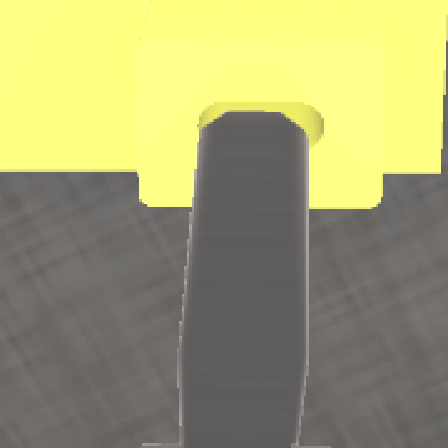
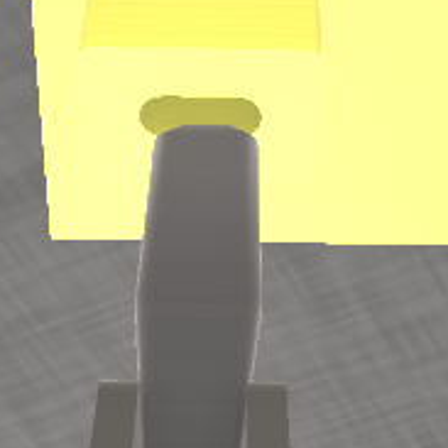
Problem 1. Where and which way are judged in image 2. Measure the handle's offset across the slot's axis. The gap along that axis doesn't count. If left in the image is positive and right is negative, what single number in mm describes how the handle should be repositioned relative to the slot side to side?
+1 mm
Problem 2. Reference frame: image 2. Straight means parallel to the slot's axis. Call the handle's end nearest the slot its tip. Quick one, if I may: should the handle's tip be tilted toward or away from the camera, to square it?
Toward
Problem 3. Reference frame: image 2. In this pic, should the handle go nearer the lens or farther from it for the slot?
Nearer
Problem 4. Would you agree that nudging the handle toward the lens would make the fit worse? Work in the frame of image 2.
No
